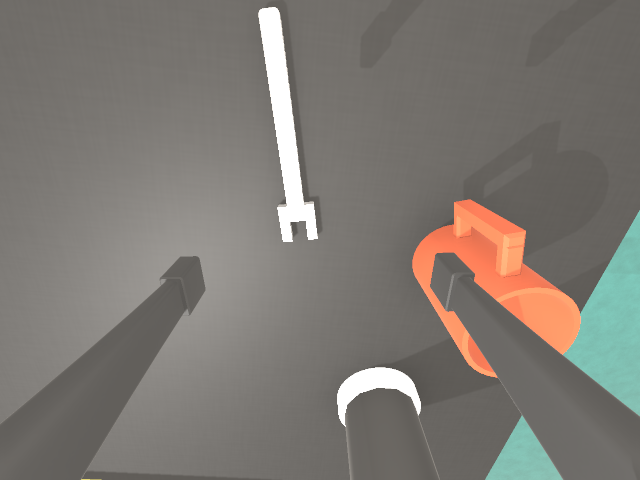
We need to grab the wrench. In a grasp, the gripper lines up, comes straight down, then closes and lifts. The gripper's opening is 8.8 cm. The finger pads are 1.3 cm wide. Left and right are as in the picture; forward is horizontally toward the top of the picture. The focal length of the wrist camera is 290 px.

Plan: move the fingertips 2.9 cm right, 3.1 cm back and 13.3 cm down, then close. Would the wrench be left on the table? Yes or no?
Yes
